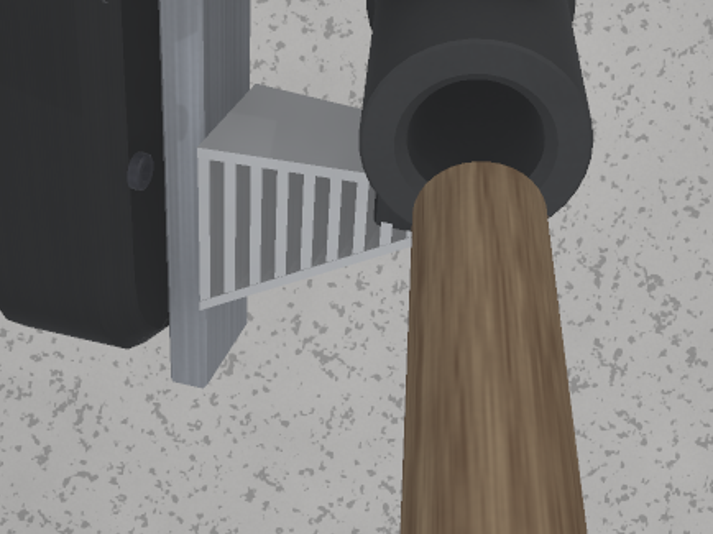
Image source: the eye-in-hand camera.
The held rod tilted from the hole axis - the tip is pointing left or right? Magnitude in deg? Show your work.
Tip at [479, 211]
30 mm back along its center line: [488, 426]
If it were straight, that would be at [487, 422]
The difference has a component of 1.4 px right
At about 12.53 px/mm, that's 1.4 / 12.53 = 0.1 mm
Its rear end leans asin(0.1 / 30) = 0° that way
Final answer: 0 deg
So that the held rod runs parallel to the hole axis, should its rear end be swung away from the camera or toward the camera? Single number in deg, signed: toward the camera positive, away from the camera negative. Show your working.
If it were straight, the held rod would be seen about 34° from end-on
It's seen about 35° from end-on
Its rear end leans 35 - 34 = 1° away from the camera, so its tip points toward the camera
Final answer: 1
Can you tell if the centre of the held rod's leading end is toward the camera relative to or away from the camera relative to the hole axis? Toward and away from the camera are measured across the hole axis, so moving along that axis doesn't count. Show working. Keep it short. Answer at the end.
Tip at [479, 211], hole at [476, 147]
Gap along the axis ≈ 17.7 mm
Pushed straight in, it lands at [476, 123]
Its miss has a component of 23.6 px toward the camera
Scale that way ≈ 7.55 px/mm
Offset = 23.6 / 7.55 = 3.1 mm
Final answer: Toward
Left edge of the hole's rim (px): [406, 149]
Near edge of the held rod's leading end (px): [477, 165]
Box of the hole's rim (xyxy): [406, 85, 545, 204]
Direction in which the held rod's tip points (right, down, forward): [-0.02, -0.57, 0.82]
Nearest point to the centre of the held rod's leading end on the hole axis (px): [479, 236]
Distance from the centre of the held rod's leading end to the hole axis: 3.1 mm
